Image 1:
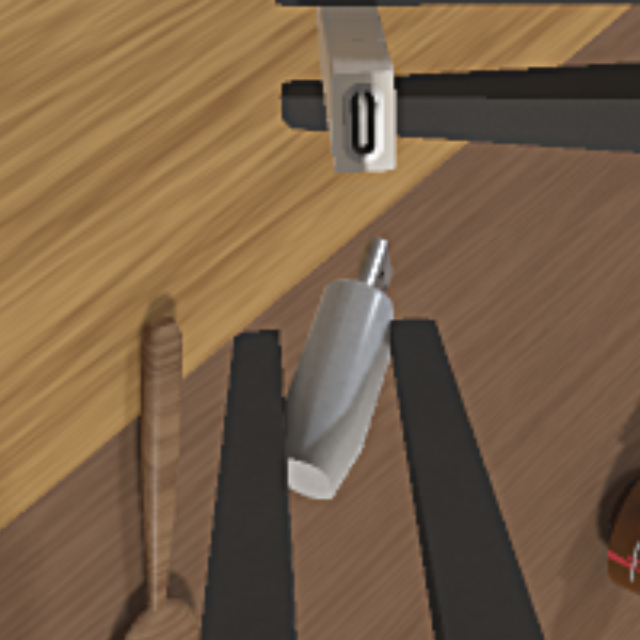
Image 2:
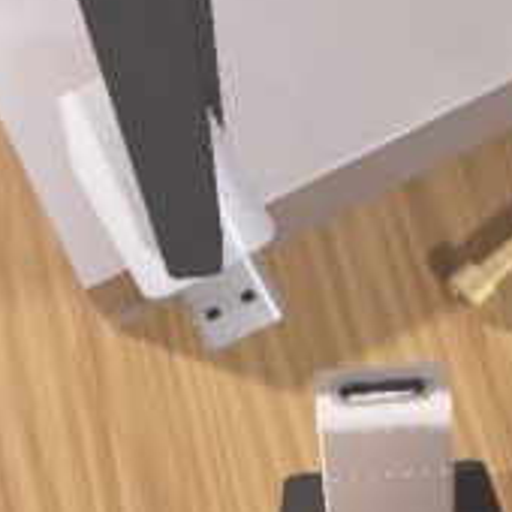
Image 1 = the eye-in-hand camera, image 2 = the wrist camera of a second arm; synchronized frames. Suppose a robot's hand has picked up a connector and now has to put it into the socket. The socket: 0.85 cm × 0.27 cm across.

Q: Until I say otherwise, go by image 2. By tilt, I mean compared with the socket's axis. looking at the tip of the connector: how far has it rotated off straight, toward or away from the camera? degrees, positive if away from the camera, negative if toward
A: -25°
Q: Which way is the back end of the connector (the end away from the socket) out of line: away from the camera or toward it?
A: Away from the camera
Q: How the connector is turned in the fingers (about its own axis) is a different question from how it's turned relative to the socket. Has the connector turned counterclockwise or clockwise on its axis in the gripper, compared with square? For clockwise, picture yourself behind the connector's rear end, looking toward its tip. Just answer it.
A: Counterclockwise
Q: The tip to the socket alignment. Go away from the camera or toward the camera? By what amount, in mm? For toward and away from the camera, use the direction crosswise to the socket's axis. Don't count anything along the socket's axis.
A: 0 mm
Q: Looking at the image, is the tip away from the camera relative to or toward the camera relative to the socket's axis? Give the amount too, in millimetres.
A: 0 mm
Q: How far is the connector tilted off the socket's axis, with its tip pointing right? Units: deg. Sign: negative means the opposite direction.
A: 23
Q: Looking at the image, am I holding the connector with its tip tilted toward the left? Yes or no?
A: No
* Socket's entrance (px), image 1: (363, 123)
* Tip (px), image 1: (380, 255)
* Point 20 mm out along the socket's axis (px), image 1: (381, 222)
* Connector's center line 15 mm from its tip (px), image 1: (340, 375)
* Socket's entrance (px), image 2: (382, 389)
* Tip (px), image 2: (249, 332)
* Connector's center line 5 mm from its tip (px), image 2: (223, 285)
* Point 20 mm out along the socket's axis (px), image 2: (371, 218)
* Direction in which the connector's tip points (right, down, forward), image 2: [0.46, 0.87, 0.18]
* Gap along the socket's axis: 9 mm
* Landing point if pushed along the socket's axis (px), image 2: (259, 404)
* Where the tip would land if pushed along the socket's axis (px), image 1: (372, 210)
